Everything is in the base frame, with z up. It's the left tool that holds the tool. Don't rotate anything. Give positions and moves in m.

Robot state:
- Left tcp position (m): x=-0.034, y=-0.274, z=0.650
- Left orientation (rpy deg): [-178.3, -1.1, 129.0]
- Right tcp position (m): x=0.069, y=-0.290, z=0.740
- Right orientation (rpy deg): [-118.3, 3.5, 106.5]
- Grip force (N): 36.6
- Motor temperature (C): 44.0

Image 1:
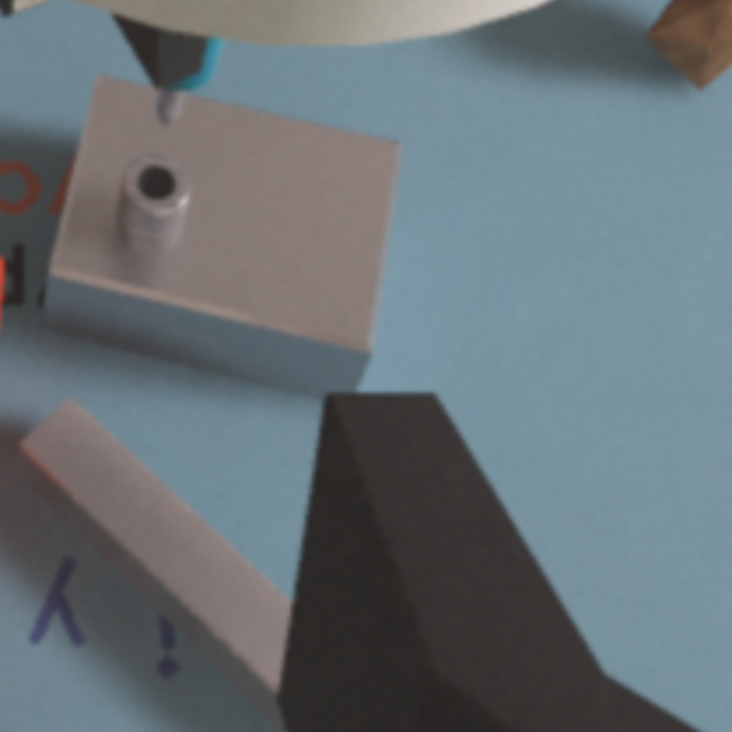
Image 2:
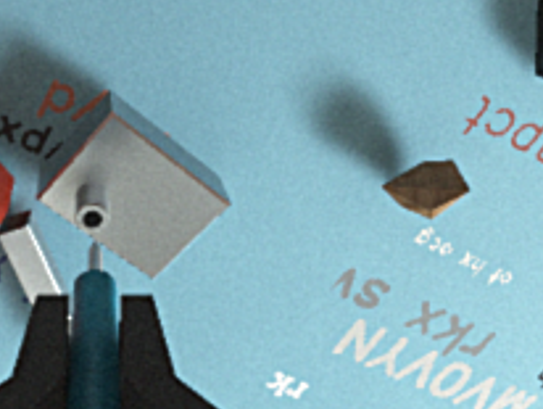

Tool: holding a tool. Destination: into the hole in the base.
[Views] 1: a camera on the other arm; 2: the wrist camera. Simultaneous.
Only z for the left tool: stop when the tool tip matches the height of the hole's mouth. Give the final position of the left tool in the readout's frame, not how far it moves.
x=-0.034, y=-0.274, z=0.638
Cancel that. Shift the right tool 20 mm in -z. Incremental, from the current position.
x=0.000, y=0.000, z=-0.020
